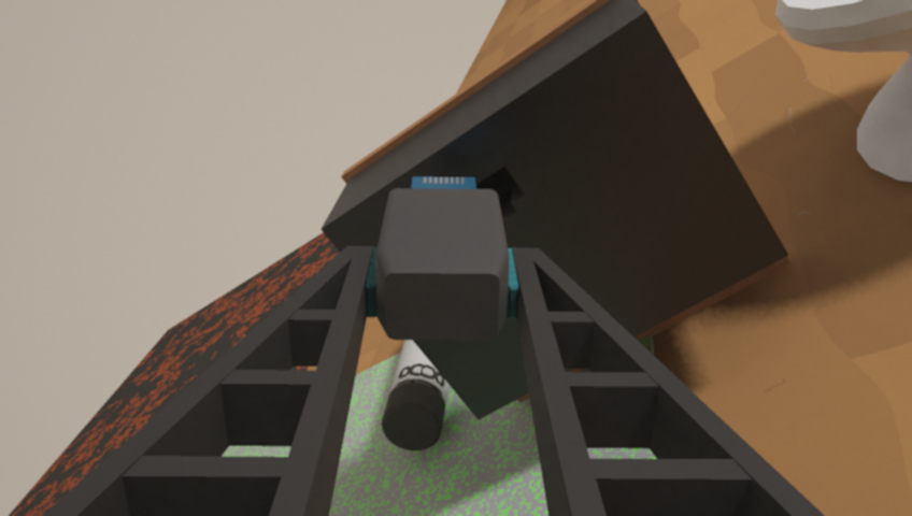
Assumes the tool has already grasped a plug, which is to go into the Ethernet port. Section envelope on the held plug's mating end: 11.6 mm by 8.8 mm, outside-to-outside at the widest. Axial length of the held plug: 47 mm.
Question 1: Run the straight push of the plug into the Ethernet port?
Not yet. Tilt the plug's rear end 4° to the left and 2° away from the viewer, pivoting on its leading end. Roll it 36° anticlockwise, as seen from its rear end. Move the plug 9.0 mm to the right and 3.7 mm away from the viewer. Then push it straight in.
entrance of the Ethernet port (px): (489, 196)
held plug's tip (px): (443, 193)
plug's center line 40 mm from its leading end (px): (442, 284)
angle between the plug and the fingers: 0°
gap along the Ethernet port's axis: 11.8 mm
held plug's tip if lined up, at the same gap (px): (488, 218)
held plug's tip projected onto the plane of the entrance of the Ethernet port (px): (448, 173)
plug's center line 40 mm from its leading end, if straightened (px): (421, 292)
